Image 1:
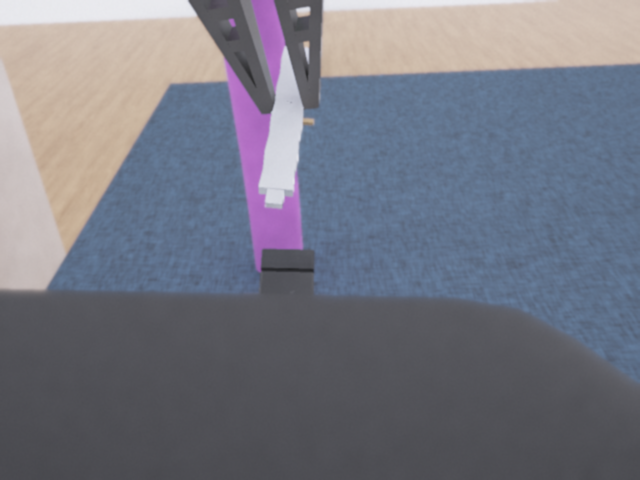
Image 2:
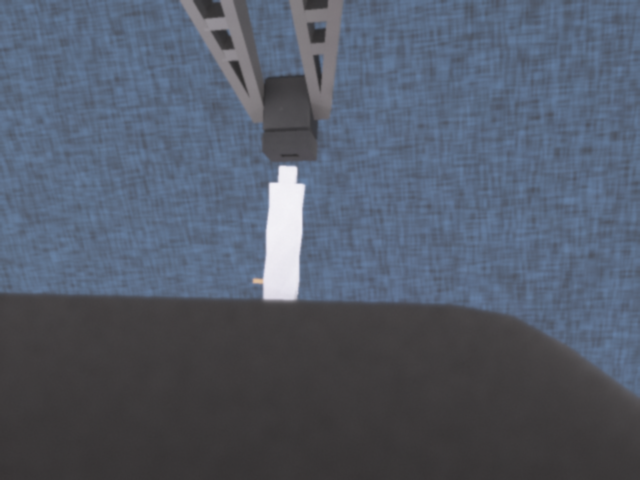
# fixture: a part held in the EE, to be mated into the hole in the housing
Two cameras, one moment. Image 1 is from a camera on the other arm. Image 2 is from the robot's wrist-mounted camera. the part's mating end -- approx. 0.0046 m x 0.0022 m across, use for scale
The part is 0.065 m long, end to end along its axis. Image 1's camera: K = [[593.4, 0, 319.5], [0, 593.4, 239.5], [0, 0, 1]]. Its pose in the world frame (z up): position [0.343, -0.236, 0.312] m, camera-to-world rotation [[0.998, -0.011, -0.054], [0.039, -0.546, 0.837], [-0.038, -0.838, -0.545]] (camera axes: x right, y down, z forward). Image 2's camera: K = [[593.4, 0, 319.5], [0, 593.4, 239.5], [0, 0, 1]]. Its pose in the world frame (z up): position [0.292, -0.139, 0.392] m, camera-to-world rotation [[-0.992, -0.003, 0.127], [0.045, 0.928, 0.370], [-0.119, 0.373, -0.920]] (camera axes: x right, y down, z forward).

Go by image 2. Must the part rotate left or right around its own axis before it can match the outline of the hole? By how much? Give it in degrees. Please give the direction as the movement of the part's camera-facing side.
Can't tell exactly from this view: probably between 19° left and 10° right. I'd look again from closer, or from another side.
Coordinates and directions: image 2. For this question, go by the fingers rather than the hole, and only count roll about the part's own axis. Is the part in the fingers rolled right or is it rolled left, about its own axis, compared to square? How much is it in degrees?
Hard to tell from this view: probably between 34° left and 6° left. A closer look or another angle would help.
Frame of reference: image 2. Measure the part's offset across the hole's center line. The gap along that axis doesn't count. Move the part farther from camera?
Yes
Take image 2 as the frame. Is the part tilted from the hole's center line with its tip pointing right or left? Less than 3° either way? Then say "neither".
neither
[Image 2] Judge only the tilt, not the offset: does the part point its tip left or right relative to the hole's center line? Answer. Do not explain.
Right
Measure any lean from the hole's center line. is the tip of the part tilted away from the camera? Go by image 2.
no
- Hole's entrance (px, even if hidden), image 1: x=288, y=258
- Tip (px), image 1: x=273, y=205
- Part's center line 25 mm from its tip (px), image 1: x=284, y=138
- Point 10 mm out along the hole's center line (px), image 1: x=290, y=227
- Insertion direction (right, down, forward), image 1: [-0.01, 0.90, -0.44]
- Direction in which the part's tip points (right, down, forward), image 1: [-0.08, 0.82, -0.56]
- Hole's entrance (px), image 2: x=289, y=155
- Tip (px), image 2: x=288, y=166
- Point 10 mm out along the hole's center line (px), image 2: x=289, y=187
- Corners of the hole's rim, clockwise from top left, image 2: x=280, y=154, x=297, y=154, x=299, y=156, x=282, y=157
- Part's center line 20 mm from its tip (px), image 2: x=283, y=238
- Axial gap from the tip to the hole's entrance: 8.1 mm
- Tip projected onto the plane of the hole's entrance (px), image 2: x=289, y=138
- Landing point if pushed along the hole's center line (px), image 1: x=272, y=232
